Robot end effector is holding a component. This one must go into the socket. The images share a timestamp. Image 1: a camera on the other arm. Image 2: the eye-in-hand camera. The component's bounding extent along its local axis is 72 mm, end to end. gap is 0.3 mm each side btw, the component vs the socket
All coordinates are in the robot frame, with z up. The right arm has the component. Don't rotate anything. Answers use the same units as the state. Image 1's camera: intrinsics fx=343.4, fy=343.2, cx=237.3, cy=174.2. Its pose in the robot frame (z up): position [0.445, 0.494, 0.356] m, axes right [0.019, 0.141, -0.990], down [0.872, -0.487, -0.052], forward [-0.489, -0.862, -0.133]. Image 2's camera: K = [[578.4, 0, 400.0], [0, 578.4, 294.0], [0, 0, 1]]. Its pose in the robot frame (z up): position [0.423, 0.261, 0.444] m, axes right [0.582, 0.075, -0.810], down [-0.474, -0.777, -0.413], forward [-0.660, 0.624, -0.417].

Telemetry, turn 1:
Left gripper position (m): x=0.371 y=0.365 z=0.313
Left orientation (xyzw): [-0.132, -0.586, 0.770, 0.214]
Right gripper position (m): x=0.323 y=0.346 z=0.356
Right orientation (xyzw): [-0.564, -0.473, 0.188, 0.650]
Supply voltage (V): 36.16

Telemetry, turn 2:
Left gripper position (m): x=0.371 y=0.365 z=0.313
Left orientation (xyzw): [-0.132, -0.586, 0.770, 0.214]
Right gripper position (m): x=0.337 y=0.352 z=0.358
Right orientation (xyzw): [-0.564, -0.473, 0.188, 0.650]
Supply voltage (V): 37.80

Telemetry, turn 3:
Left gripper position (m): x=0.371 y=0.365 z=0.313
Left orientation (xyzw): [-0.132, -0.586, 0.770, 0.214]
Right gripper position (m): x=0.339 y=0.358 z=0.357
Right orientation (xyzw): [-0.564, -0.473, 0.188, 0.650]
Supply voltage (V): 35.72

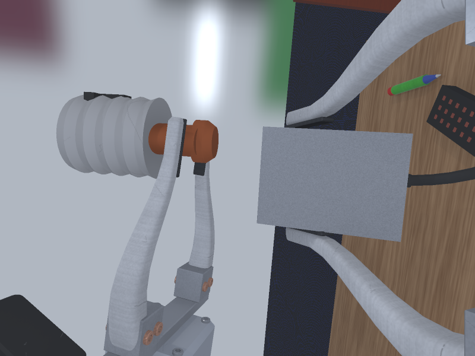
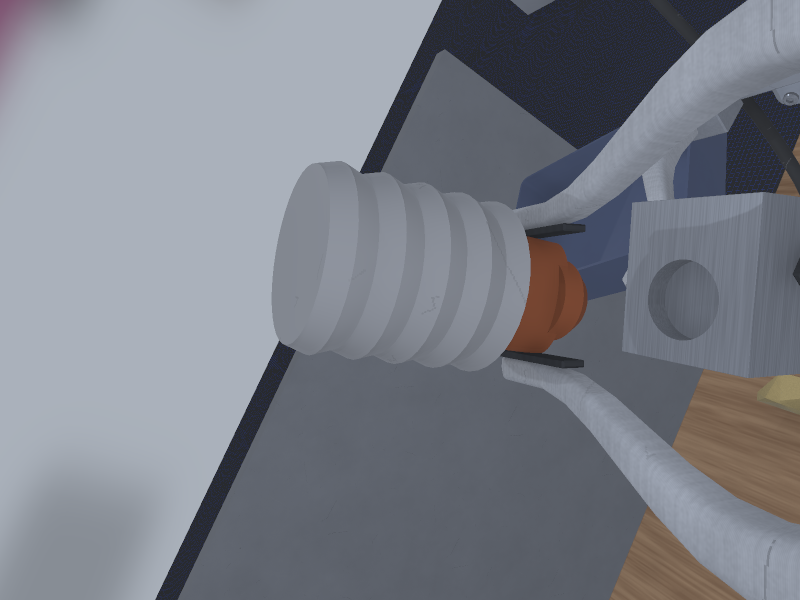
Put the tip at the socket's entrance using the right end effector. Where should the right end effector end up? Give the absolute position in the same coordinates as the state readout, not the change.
x=0.355 y=0.363 z=0.330
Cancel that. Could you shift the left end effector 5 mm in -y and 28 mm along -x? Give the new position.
x=0.343 y=0.360 z=0.313
